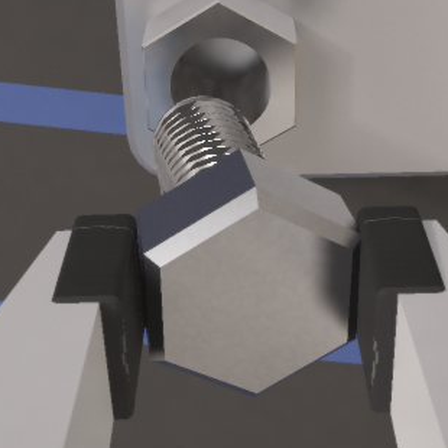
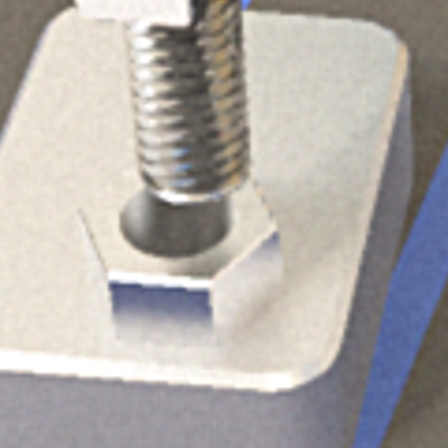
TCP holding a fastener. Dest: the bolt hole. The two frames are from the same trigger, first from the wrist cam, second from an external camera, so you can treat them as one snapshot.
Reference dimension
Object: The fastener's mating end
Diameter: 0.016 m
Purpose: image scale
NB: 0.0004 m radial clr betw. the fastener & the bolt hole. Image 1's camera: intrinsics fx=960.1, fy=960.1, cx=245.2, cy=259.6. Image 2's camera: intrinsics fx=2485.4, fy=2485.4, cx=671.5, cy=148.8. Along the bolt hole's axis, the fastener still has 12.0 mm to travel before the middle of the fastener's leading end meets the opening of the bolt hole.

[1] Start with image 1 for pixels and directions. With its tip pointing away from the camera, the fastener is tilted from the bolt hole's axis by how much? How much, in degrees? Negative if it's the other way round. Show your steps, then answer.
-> If it were straight, the fastener would be seen about 24° from end-on
It's seen about 24° from end-on
Its tail end leans 24 - 24 = 0°
Final answer: 0

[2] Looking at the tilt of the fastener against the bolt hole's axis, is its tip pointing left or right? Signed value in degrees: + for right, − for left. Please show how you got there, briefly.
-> Tip at (201, 141)
30 mm back along its center line: (232, 231)
If it were straight, that would be at (195, 235)
The difference has a component of 36.9 px right
At about 7.7 px/mm, that's 36.9 / 7.7 = 4.8 mm
Its tail end leans asin(4.8 / 30) = 9° that way, so its tip points left
Final answer: -9

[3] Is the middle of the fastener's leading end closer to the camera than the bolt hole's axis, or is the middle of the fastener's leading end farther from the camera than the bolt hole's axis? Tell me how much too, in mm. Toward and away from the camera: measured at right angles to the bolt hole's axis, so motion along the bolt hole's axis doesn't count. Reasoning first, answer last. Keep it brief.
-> Image 1: tip at (201, 141), bolt hole at (220, 87)
Image 2: tip at (195, 174), bolt hole at (177, 217)
Let g be the gap along the axis, d the offset away from image 1's camera, and s the offset to the right in image 1
s ≈ -2.7 mm
In image 1 it looks 8.5 mm out along the axis: 0.35 g + 0.94 d + 0.02 s = 8.5
In image 2 it looks 5.7 mm out along the axis: 0.72 g - 0.27 d + 0.64 s = 5.7
Solving: g = 12.0 mm, d = 4.6 mm
Final answer: 4.6 mm farther
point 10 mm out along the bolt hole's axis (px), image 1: (220, 110)
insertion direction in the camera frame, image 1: [-0.01, -0.51, 0.86]
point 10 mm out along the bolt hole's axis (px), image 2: (170, 167)
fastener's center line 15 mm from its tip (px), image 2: (188, 83)
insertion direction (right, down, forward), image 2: [-0.04, 0.73, 0.68]
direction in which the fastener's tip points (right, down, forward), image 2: [-0.04, 0.83, 0.55]
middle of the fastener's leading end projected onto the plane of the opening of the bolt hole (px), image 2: (203, 235)
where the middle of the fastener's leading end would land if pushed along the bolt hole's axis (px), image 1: (203, 112)

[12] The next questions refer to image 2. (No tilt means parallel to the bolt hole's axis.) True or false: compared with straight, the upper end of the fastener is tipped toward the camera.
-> False
